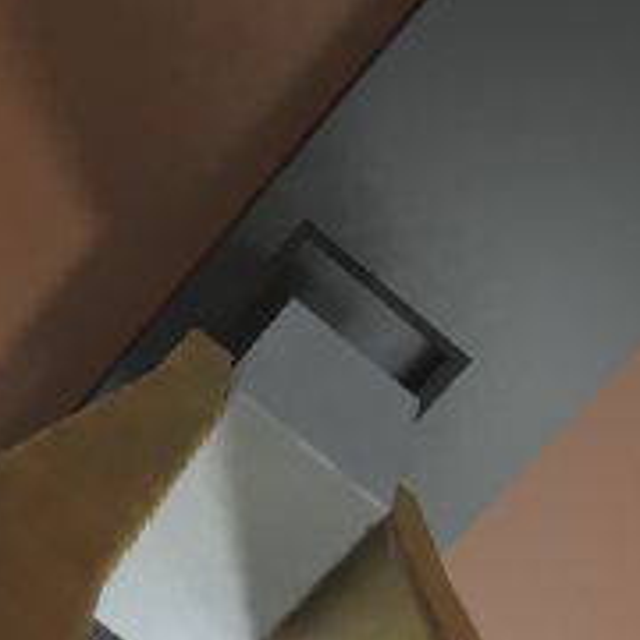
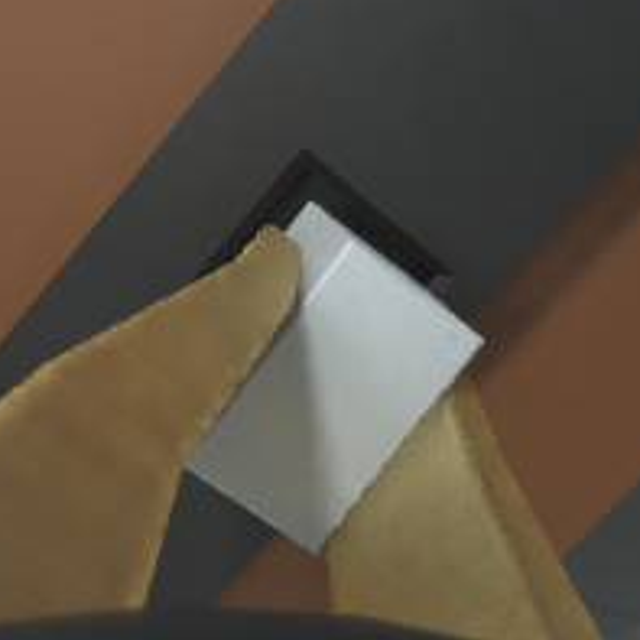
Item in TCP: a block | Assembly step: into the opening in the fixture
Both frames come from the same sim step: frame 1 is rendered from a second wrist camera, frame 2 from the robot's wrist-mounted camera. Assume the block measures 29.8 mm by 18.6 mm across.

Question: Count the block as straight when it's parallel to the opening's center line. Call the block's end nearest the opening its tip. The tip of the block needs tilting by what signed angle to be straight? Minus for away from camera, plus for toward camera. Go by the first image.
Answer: -4°

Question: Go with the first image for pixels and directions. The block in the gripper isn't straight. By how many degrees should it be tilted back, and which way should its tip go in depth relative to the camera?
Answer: 4°, tip away from the camera

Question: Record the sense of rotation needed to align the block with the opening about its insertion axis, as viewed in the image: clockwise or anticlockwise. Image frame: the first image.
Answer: clockwise

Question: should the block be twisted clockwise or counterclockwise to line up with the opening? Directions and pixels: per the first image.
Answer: clockwise

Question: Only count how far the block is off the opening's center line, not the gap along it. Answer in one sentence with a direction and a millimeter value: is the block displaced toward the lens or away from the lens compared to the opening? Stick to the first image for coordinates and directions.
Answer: It is displaced 1.0 mm away from the lens.

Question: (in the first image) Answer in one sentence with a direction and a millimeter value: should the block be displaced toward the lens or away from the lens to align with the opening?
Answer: It should be displaced 1.0 mm toward the lens.

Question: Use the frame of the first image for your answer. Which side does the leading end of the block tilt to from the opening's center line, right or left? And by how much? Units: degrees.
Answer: Right, 10°

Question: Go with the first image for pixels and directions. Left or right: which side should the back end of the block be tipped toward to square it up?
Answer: Right
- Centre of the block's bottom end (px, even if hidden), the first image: [278, 437]
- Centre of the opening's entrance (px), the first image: [288, 405]
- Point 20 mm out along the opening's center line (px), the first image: [287, 454]
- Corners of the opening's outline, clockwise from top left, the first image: [307, 240], [450, 362], [270, 558], [129, 447]
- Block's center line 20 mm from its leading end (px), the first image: [244, 505]
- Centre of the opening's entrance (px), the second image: [291, 317]
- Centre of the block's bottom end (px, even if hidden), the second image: [295, 334]
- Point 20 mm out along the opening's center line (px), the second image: [283, 364]
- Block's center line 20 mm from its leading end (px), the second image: [317, 373]
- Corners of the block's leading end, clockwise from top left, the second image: [310, 205], [415, 286], [281, 457], [174, 383]
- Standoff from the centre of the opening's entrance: 10.7 mm
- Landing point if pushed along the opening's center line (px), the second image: [299, 310]
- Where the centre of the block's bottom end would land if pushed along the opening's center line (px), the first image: [279, 412]

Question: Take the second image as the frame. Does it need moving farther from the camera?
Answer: Yes.

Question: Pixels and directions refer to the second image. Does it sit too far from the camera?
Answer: No.
